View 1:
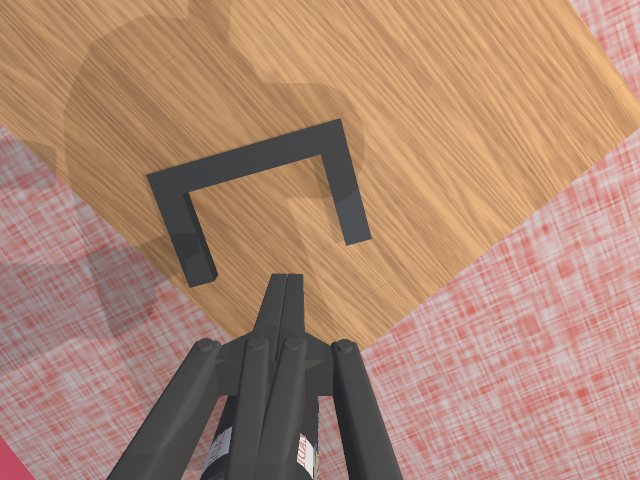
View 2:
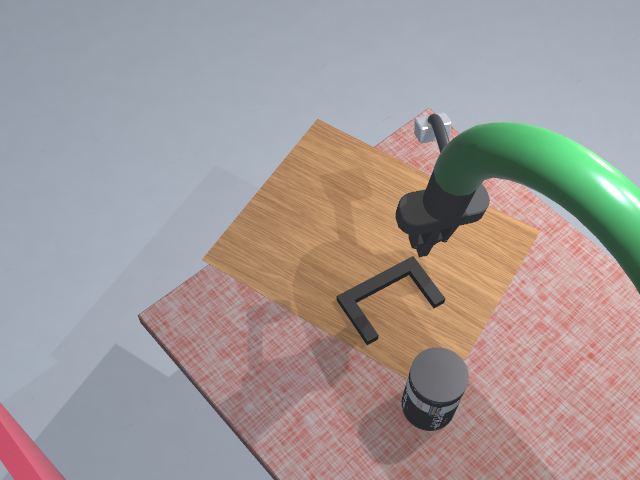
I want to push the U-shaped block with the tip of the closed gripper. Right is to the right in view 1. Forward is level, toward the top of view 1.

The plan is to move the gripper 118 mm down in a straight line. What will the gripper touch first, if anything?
Nothing
